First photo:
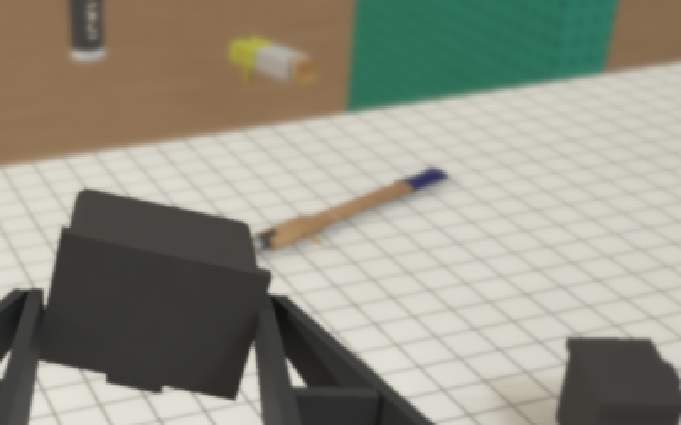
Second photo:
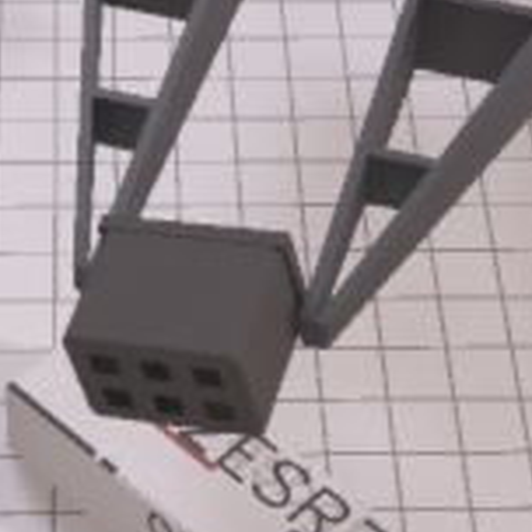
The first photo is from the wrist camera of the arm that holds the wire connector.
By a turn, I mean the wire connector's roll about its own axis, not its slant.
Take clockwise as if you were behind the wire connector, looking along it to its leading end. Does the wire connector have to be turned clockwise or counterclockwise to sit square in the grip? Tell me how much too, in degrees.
counterclockwise, 11 degrees
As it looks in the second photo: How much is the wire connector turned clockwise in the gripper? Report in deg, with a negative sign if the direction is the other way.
-11
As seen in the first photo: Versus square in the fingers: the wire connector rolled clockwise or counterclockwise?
clockwise
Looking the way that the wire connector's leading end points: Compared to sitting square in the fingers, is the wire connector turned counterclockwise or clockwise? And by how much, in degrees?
clockwise, 11 degrees
